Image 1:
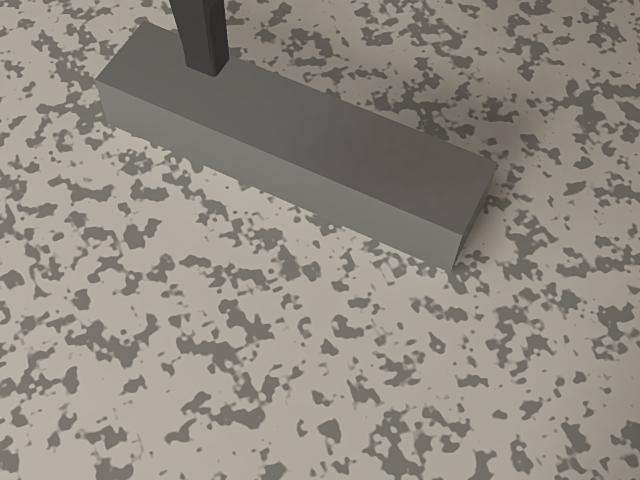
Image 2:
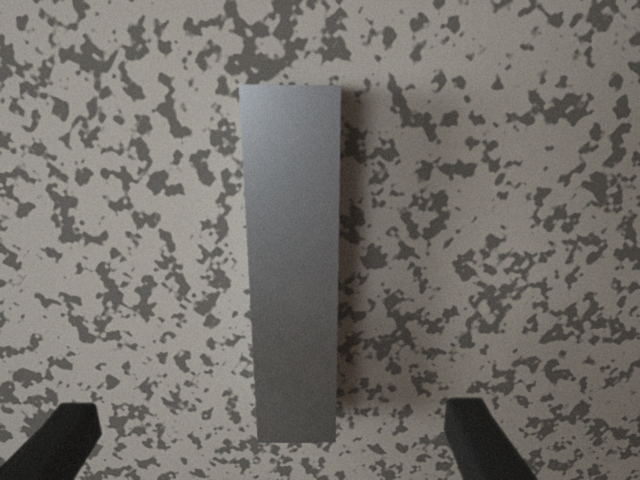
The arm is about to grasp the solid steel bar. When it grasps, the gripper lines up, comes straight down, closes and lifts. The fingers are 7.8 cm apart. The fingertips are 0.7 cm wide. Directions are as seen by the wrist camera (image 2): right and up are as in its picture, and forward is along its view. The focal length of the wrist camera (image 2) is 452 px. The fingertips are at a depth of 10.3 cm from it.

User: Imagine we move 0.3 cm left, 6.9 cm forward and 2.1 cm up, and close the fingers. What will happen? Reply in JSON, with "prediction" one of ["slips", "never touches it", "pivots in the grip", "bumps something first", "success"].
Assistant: {"prediction": "never touches it"}
